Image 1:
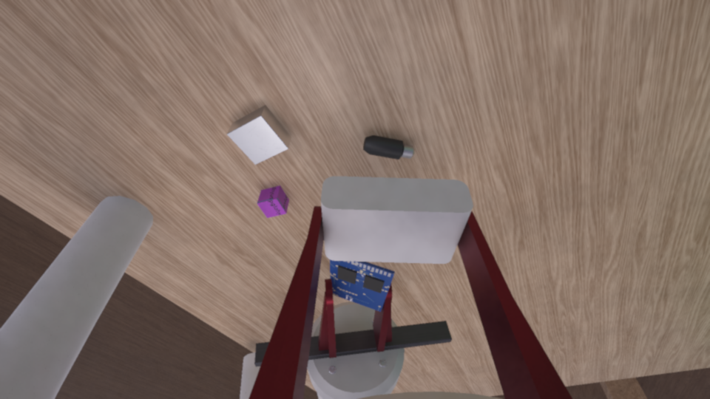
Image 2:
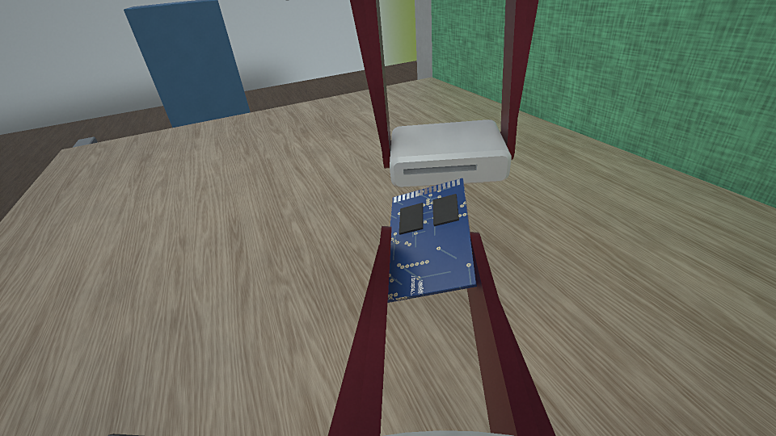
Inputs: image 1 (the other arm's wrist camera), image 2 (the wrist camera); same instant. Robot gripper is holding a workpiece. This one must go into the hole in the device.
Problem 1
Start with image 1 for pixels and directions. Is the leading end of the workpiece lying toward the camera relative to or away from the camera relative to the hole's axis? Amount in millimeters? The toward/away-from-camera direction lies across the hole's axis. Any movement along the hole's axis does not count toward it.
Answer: Away, 1 mm
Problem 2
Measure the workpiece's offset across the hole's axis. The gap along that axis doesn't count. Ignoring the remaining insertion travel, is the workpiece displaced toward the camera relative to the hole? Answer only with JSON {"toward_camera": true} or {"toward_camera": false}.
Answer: {"toward_camera": false}
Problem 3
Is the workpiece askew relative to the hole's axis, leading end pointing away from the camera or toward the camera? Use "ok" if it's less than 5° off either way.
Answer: Toward
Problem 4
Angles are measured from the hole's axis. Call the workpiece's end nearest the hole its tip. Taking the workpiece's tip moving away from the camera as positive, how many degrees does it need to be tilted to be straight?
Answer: 6.3°
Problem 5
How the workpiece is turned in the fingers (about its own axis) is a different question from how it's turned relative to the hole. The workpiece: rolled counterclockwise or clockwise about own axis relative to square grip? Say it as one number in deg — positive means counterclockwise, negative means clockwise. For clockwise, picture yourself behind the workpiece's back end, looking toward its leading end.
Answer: 25.9
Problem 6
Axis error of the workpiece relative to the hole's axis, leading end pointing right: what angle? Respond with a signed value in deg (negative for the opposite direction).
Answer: 2.8
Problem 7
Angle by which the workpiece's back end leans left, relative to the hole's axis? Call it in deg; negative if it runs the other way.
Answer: 2.8
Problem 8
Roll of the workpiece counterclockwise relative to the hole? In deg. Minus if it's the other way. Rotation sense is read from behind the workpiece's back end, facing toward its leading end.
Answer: 17.4
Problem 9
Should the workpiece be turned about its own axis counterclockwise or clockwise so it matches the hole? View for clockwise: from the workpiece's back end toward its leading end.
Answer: Clockwise
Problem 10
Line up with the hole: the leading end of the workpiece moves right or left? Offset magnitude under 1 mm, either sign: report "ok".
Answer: Right
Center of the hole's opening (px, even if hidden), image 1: [377, 250]
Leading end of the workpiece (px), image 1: [362, 261]
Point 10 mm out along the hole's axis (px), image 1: [376, 263]
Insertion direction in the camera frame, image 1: [0.02, -0.69, -0.73]
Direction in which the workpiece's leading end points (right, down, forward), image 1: [0.06, -0.60, -0.80]
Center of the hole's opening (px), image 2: [439, 169]
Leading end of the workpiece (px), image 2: [427, 188]
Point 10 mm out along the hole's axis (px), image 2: [441, 181]
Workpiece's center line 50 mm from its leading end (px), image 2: [428, 286]
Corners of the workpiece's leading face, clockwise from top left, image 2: [392, 197], [462, 177], [463, 180], [394, 199]
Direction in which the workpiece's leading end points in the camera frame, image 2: [0.06, -0.69, 0.72]
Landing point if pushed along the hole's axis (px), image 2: [425, 174]
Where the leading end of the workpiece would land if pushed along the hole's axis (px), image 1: [363, 246]
